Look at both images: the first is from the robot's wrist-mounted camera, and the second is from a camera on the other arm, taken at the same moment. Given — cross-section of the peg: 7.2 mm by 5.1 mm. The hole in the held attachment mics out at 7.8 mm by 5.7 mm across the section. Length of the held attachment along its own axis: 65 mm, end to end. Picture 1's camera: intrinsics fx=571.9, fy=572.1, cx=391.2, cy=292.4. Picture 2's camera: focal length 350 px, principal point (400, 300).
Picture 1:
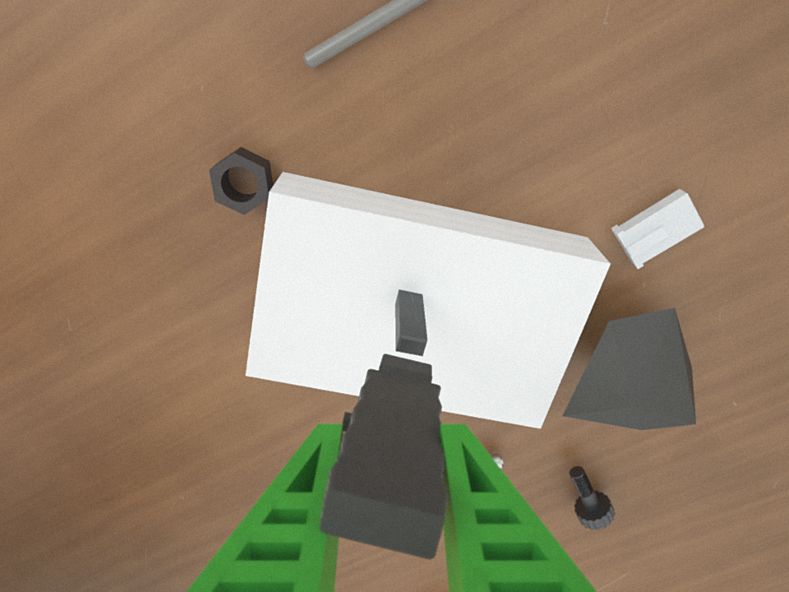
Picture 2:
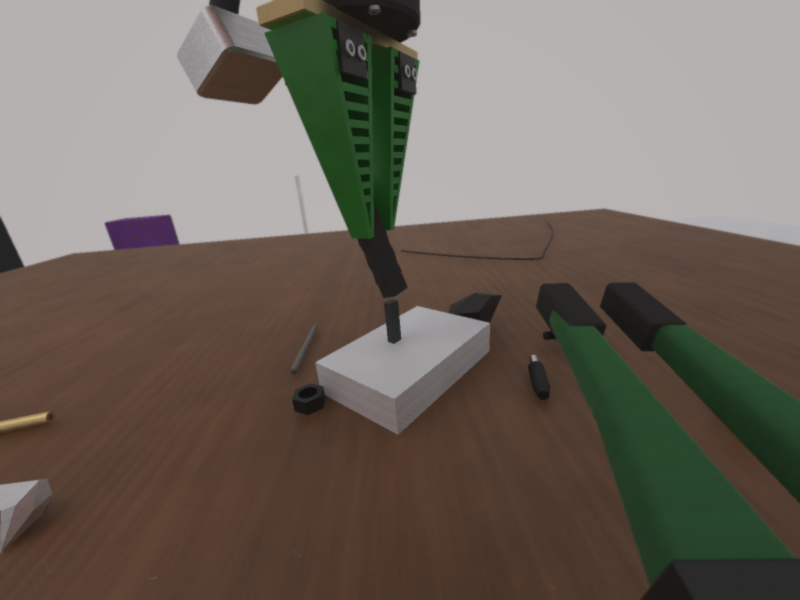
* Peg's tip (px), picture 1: (411, 347)
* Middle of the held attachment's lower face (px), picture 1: (403, 378)
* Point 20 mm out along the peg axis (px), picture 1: (414, 395)
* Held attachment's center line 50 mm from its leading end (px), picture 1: (389, 473)
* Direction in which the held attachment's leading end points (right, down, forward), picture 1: [0.07, -0.15, 0.99]
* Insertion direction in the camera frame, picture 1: [0.00, -0.44, 0.90]
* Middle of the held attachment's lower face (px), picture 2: (395, 292)
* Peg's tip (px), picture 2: (390, 301)
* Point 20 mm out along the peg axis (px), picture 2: (387, 268)
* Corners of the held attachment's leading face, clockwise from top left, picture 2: (382, 298), (396, 289), (408, 287), (395, 296)
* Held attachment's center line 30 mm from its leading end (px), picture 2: (375, 244)
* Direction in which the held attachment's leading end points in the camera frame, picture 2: [0.37, 0.89, 0.26]
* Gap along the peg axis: 6.5 mm
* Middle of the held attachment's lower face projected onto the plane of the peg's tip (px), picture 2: (396, 303)
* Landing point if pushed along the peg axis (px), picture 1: (402, 363)

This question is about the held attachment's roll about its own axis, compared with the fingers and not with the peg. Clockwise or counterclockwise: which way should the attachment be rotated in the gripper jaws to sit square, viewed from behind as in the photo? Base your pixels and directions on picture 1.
Counterclockwise

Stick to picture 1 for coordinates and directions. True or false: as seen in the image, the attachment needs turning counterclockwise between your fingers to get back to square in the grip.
True

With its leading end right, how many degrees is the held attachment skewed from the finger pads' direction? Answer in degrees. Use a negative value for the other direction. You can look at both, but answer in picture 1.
4

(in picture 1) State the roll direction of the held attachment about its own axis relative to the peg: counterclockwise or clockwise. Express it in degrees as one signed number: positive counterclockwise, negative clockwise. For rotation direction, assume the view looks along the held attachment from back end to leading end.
0

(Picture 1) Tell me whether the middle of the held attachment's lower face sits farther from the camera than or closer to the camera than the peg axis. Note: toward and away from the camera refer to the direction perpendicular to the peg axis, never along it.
Farther

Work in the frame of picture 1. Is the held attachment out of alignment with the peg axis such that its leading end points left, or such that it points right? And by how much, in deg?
Right, 3°

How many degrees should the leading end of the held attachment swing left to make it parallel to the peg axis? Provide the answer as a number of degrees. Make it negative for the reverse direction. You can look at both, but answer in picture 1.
3

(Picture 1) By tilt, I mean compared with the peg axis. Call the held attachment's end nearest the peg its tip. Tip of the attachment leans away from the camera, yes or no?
Yes
